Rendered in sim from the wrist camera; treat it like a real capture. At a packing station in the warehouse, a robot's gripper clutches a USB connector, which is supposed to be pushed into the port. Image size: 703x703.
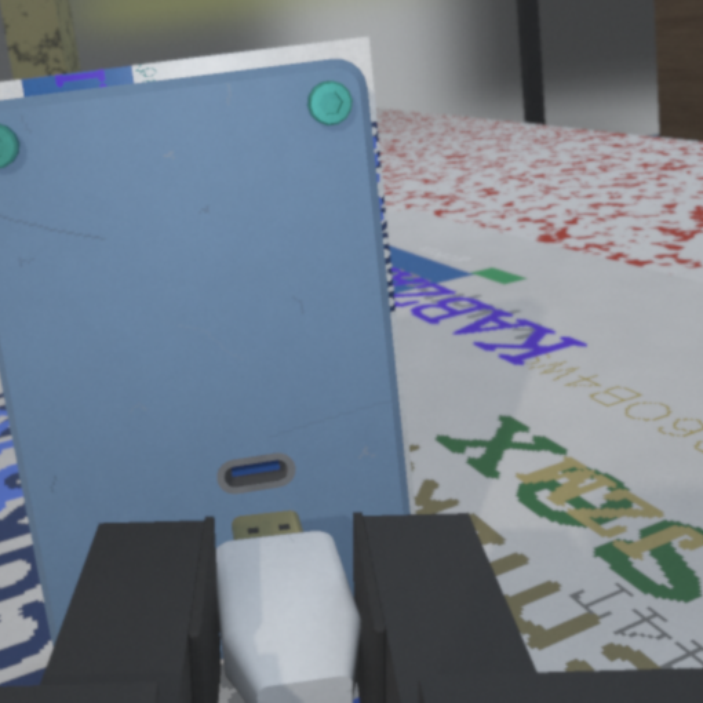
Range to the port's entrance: 11.4 cm
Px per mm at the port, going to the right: 7.3
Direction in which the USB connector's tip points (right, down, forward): [-0.15, -0.23, 0.96]
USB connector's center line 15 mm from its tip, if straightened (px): [275, 603]

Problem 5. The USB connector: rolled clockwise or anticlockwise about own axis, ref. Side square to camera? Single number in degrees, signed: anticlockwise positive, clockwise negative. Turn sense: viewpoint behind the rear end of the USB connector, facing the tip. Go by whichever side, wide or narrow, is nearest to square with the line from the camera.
-10
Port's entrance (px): [256, 473]

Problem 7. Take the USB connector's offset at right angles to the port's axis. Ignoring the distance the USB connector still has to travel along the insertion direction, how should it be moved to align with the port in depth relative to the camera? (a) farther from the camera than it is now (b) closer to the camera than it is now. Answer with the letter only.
a

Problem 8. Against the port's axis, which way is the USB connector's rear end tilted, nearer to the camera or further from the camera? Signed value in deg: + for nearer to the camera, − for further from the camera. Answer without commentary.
-4

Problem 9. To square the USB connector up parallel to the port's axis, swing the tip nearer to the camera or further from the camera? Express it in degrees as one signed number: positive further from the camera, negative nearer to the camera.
4
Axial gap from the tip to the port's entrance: 13.4 mm
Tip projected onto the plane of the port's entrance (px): [258, 466]

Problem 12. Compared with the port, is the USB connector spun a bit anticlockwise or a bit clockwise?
clockwise

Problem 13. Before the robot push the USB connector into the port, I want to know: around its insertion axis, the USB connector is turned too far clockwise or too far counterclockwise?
Too far clockwise

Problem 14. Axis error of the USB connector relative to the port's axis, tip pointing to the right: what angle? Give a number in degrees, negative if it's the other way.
-3

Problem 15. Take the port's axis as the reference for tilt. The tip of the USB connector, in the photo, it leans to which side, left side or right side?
left

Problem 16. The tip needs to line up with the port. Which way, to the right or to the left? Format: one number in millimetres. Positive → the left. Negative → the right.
0.4

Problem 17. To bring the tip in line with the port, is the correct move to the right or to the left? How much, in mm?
0.4 mm left
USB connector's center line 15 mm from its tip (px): [285, 610]
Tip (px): [265, 520]
